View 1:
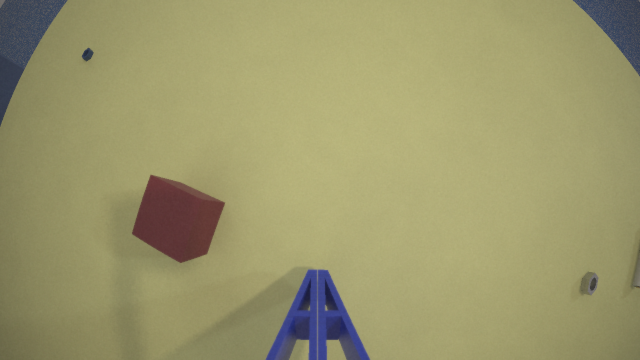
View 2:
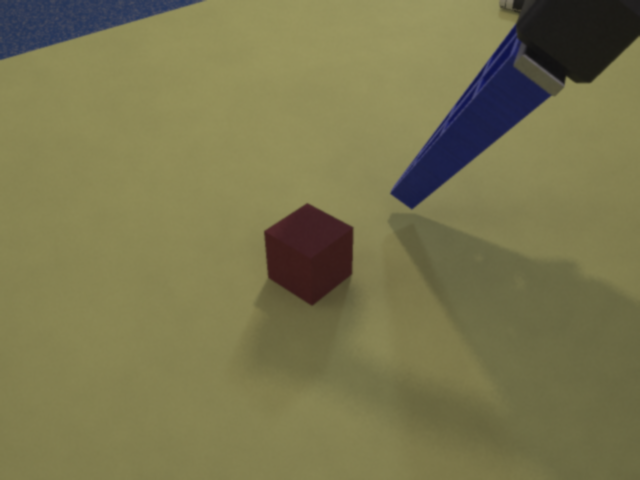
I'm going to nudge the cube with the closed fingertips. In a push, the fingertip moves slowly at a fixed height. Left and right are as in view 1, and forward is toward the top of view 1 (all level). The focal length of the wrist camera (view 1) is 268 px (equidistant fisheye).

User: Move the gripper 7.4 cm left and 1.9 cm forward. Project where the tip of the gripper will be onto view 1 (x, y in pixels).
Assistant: (173, 235)

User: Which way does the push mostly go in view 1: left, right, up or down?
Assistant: left

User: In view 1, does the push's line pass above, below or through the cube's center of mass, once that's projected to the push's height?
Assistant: Below it

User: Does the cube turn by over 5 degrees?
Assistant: Yes.
